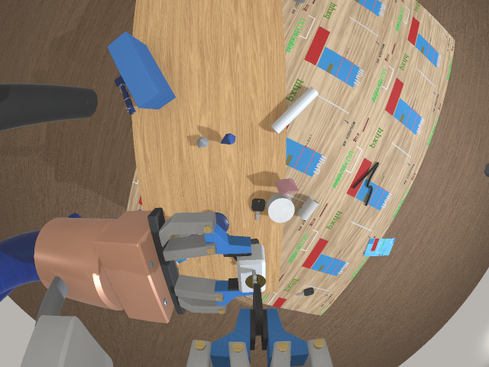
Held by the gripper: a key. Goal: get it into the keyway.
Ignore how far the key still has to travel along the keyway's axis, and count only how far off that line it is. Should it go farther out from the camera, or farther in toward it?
Farther out from the camera, 9.9 mm.
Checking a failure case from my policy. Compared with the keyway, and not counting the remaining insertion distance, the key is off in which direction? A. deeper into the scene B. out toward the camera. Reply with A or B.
B
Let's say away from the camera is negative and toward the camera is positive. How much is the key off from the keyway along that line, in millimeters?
+9.9 mm
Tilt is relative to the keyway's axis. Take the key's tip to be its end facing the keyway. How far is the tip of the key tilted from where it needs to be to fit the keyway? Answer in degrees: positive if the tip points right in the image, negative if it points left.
-2°
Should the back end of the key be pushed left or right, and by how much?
Left, 2°
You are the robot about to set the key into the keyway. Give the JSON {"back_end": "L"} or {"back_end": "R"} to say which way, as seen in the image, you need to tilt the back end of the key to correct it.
{"back_end": "L"}
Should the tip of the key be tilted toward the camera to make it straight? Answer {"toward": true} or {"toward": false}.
{"toward": false}
